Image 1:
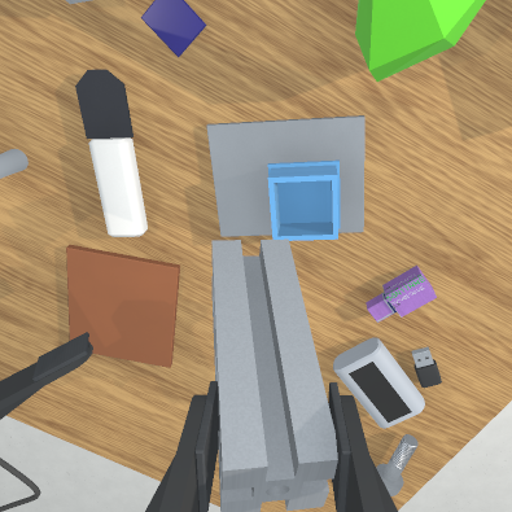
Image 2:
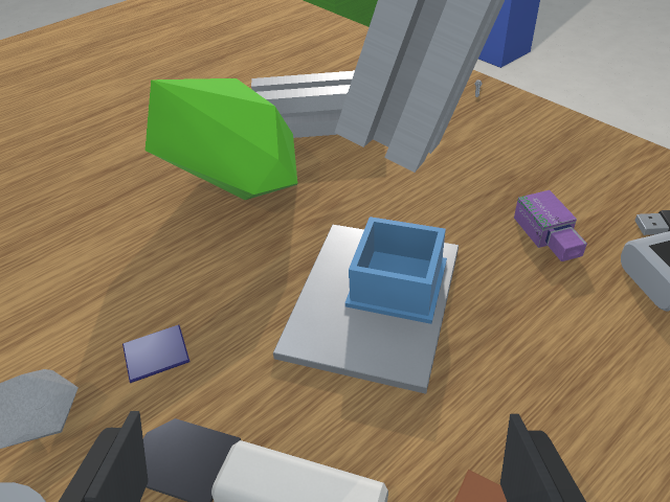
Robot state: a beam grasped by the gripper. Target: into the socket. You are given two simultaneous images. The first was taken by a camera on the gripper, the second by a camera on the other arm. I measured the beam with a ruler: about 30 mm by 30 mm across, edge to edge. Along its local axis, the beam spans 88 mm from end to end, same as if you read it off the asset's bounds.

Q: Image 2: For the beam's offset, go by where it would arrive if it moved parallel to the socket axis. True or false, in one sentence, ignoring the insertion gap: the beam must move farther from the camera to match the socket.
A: True, it must move farther from the camera.

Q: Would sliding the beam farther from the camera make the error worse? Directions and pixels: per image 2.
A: No

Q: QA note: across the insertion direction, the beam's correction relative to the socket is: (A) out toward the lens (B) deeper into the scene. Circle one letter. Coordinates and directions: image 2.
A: B

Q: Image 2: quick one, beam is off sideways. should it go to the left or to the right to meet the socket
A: to the right

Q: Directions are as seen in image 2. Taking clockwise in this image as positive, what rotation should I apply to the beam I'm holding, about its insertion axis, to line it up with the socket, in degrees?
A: -9°

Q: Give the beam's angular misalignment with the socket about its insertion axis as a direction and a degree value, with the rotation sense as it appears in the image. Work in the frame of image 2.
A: clockwise 9 deg

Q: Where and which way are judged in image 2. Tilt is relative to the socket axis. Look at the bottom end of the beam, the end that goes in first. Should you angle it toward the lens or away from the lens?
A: away

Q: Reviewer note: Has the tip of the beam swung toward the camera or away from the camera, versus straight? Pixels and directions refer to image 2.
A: The tip has swung 8° toward the camera.

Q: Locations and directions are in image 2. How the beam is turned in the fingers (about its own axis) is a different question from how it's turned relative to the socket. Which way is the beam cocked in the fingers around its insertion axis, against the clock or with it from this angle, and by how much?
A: With the clock, 5°

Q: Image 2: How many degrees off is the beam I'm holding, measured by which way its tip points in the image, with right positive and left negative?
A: -19°

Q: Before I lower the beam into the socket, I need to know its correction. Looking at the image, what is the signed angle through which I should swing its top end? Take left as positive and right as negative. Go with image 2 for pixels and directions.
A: 19°
